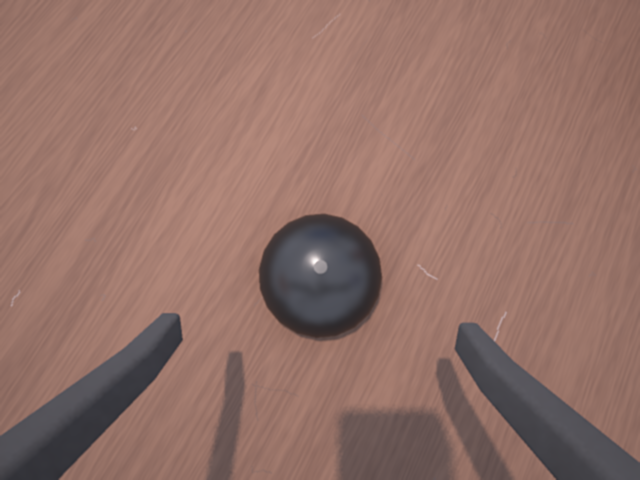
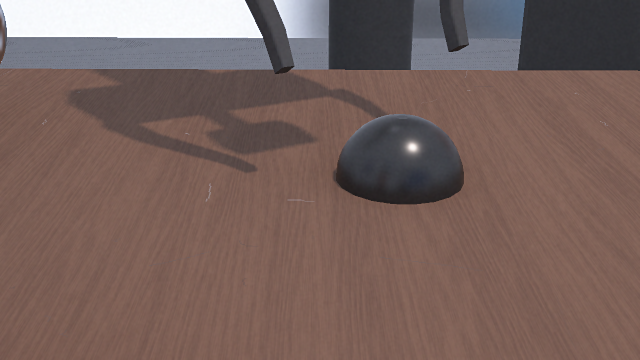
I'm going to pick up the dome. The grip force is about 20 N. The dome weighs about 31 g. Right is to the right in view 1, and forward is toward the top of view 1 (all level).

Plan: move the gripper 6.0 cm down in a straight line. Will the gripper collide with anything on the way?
Yes.
